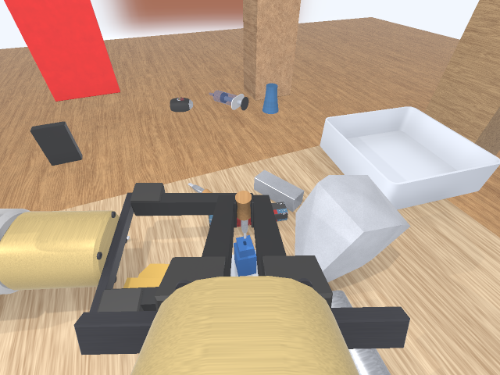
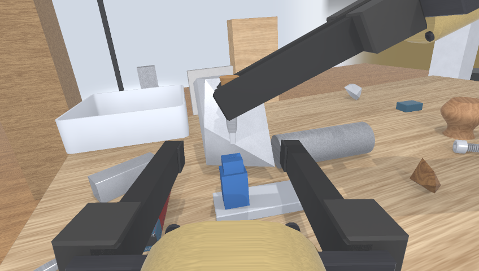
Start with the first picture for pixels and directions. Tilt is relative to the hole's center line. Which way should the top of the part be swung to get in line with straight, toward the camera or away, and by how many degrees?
Away from the camera, 2°

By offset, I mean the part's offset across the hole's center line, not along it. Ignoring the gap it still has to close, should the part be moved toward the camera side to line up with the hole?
No

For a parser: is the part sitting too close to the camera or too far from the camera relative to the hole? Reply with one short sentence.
It is too close to the camera.

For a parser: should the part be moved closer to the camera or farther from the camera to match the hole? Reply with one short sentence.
It should be moved farther from the camera.
